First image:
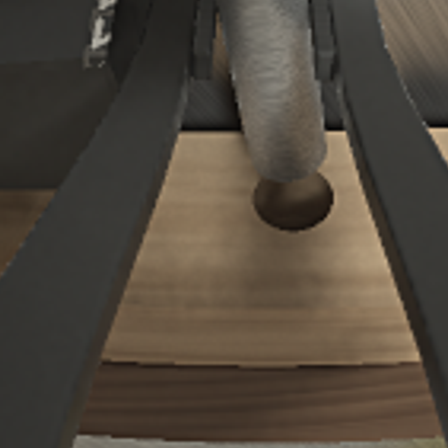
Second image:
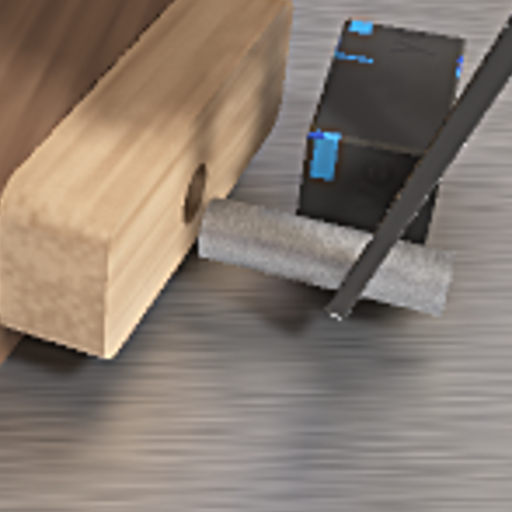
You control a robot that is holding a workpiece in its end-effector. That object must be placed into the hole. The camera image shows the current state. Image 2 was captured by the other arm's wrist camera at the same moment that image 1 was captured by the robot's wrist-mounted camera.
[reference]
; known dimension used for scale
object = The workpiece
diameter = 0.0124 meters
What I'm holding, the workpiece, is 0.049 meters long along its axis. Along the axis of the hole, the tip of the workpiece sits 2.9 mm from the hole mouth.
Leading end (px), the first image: (288, 150)
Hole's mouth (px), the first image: (293, 197)
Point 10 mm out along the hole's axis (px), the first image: (293, 161)
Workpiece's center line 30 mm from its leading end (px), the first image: (265, 20)
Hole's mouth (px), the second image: (194, 194)
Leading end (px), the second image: (206, 226)
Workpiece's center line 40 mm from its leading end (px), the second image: (404, 274)
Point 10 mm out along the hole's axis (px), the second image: (242, 208)
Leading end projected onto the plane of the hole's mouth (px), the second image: (193, 222)
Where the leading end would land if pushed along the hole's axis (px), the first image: (288, 161)

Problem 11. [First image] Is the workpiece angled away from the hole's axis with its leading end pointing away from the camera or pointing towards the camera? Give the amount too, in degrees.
Towards, 1°

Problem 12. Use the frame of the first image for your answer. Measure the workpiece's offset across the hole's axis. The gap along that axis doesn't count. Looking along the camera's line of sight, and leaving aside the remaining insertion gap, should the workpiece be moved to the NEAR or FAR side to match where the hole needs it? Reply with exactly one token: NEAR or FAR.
NEAR

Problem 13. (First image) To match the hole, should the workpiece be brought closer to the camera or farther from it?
Closer

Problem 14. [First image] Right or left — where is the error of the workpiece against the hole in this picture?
Left

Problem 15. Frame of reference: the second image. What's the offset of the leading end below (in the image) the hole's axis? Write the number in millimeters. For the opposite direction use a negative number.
5.4

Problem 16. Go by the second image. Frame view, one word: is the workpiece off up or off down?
down
